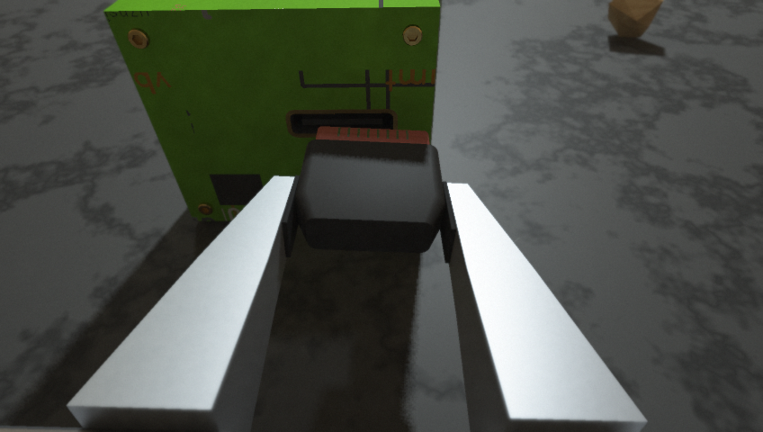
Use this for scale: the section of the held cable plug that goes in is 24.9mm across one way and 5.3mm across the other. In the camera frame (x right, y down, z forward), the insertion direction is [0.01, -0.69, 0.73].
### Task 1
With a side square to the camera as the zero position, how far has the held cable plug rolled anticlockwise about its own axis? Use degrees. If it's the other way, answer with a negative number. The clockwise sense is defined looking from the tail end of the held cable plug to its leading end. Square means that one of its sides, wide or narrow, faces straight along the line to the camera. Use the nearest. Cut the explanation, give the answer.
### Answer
0
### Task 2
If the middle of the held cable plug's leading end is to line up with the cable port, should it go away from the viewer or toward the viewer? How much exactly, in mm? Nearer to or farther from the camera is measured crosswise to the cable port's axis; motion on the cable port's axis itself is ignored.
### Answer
3 mm away
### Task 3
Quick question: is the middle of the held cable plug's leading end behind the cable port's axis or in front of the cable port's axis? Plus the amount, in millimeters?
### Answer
3 mm in front
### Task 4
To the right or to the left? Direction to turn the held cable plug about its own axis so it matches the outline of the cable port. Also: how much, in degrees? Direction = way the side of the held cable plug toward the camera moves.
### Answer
4 degrees left
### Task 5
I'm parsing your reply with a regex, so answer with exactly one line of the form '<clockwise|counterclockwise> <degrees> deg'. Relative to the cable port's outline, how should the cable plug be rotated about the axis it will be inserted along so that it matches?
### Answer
counterclockwise 4 deg
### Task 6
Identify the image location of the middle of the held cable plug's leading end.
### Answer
(373, 137)
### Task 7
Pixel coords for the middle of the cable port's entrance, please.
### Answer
(342, 123)
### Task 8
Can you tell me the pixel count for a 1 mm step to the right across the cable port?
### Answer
4.1
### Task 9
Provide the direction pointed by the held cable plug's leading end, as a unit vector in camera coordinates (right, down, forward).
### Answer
[0.01, -0.69, 0.73]
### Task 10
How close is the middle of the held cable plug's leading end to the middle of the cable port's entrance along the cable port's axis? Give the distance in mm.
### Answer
10 mm
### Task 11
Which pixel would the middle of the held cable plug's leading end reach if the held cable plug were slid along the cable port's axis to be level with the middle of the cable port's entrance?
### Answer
(373, 115)
